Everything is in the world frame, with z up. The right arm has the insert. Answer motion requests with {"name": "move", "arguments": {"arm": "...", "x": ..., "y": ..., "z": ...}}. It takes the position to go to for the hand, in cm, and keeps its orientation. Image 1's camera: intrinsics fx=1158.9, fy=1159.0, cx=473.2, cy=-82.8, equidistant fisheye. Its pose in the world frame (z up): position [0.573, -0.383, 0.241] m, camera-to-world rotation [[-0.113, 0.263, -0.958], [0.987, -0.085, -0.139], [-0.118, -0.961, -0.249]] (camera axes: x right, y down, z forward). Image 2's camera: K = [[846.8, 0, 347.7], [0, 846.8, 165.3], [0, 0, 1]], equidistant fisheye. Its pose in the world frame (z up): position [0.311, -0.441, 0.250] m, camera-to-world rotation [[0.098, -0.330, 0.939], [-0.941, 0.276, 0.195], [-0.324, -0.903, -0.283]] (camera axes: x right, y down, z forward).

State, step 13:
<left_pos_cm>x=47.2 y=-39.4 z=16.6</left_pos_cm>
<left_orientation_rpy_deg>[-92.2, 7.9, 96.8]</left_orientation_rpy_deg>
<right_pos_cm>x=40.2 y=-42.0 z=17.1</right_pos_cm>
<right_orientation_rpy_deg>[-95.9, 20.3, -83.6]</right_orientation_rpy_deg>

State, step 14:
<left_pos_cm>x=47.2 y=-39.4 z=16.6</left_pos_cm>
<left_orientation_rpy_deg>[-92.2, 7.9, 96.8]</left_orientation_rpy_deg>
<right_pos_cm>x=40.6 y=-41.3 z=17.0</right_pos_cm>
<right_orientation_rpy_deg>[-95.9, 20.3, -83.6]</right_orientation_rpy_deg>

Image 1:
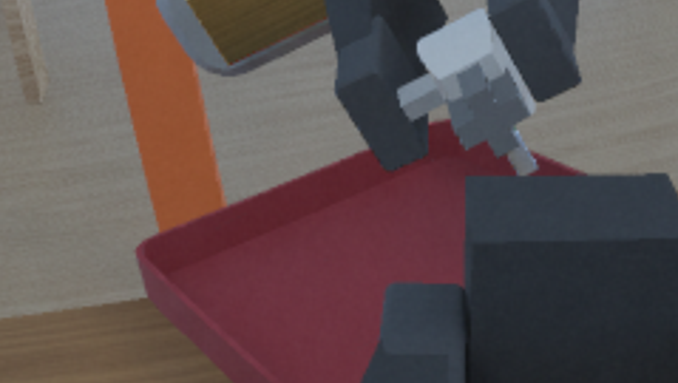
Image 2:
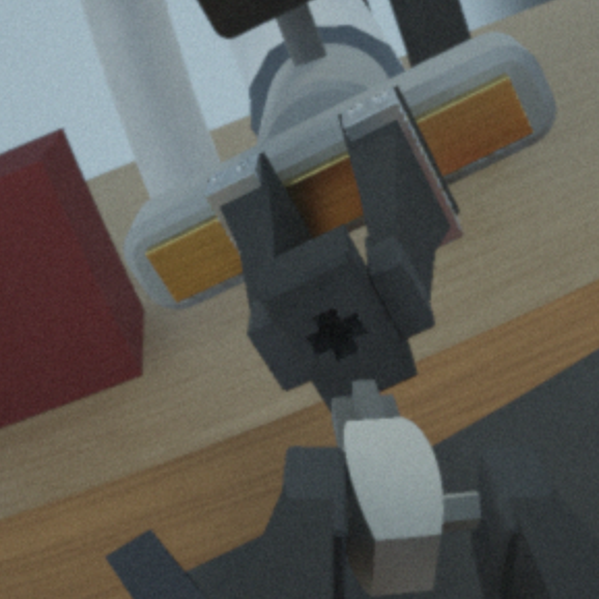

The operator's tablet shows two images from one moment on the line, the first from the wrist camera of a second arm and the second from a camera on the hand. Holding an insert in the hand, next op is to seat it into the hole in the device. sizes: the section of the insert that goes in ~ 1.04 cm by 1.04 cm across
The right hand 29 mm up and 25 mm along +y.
{"name": "move", "arguments": {"arm": "right", "x": 40.6, "y": -38.8, "z": 19.9}}
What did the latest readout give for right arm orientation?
[-95.9, 20.3, -83.6]
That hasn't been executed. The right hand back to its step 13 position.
{"name": "move", "arguments": {"arm": "right", "x": 40.2, "y": -42.0, "z": 17.1}}
